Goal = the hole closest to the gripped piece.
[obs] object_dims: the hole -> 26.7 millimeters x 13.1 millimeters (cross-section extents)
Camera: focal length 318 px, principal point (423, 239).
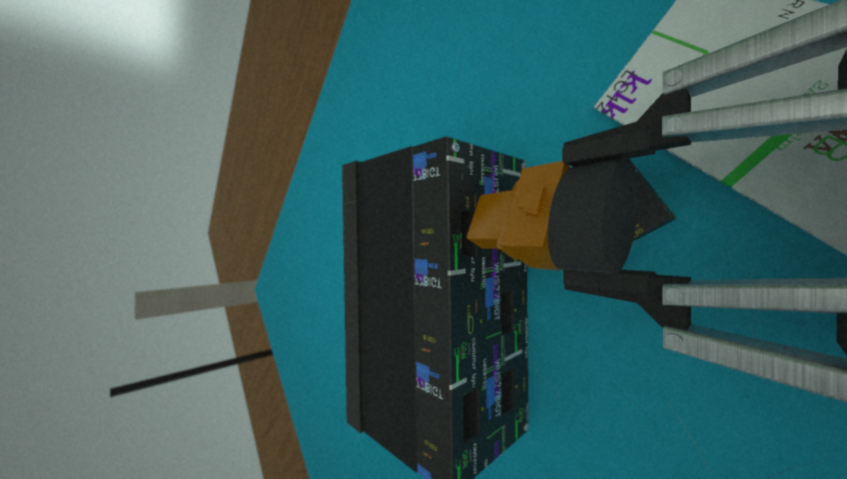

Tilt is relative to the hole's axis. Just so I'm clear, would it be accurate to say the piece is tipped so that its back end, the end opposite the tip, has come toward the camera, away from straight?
Yes

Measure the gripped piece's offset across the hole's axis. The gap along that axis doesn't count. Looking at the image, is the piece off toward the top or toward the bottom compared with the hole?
It's off toward the top of the image.

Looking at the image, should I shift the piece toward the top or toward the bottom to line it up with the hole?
Shift it toward the bottom of the image.

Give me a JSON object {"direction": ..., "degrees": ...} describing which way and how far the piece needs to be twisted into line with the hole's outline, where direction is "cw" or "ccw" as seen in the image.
{"direction": "ccw", "degrees": 26}

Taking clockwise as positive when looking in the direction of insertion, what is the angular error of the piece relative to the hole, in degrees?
26°

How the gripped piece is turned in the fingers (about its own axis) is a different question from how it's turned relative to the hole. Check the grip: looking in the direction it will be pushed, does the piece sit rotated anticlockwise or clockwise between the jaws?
It sits rotated clockwise between the jaws.

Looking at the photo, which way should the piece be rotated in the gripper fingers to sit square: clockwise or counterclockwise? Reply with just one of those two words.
counterclockwise

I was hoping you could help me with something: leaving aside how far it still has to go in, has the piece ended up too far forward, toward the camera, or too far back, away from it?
forward

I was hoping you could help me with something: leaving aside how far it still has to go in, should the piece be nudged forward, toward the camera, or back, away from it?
back
